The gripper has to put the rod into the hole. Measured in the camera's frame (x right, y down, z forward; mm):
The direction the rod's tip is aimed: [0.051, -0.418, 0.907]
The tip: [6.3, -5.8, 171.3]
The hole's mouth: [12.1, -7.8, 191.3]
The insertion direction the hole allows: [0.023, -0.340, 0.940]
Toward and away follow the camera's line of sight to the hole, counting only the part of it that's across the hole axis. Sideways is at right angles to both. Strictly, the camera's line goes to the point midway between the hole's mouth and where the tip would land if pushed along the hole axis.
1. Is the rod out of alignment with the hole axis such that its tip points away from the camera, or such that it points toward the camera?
toward
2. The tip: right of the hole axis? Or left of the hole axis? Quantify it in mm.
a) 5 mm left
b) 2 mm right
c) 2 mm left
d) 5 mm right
a
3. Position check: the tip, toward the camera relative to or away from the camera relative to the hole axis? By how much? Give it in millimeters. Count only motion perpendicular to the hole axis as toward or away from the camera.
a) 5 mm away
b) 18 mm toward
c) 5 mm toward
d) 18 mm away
c
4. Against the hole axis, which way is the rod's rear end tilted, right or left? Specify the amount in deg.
left, 2 deg
